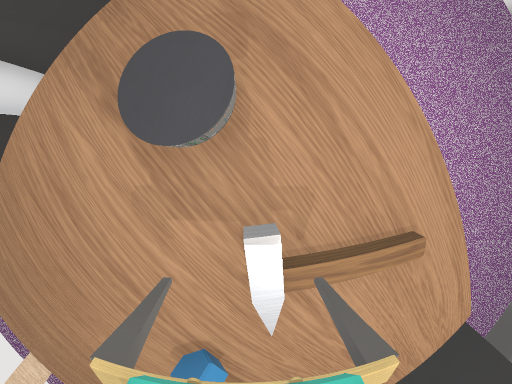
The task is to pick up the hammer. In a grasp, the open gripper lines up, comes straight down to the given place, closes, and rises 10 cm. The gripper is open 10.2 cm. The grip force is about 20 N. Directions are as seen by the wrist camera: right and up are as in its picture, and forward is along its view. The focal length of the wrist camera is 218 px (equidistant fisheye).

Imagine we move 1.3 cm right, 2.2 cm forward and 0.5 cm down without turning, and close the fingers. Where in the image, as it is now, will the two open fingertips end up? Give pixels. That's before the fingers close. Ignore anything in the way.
(197, 276) and (322, 273)

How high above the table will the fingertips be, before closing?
2.4 cm

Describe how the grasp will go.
It's held firmly, and lifts cleanly.
